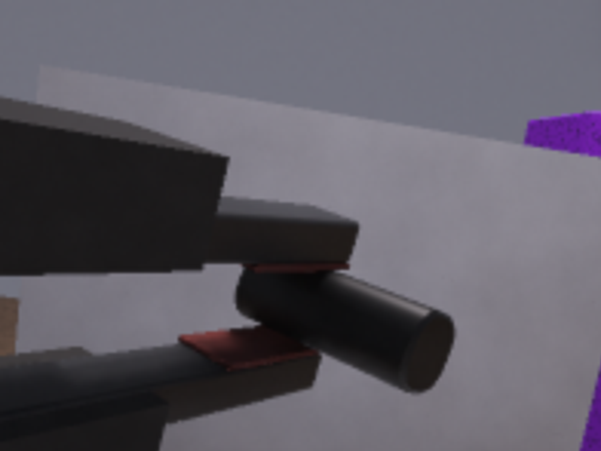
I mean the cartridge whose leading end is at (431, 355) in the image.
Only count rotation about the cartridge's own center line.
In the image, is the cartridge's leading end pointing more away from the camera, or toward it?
Toward

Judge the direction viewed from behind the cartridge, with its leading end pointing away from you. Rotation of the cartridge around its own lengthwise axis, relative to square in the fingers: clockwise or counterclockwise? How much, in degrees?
15° counterclockwise
